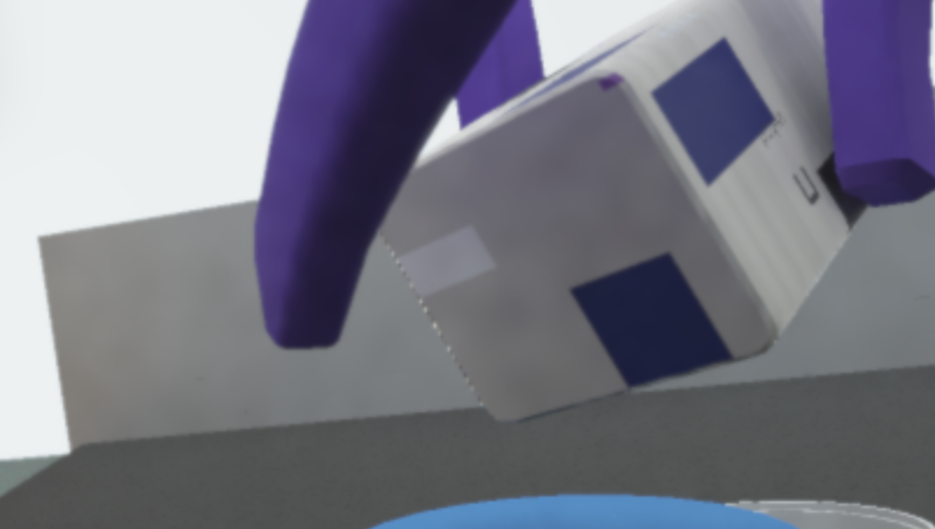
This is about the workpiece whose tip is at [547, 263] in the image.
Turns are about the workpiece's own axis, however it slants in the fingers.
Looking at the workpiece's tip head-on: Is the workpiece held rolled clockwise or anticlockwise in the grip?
anticlockwise
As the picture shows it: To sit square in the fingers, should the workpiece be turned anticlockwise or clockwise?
clockwise
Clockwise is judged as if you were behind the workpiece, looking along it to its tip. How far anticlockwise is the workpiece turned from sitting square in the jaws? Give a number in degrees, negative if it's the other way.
-14
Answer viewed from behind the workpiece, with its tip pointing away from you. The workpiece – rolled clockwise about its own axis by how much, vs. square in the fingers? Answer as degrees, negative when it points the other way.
+14
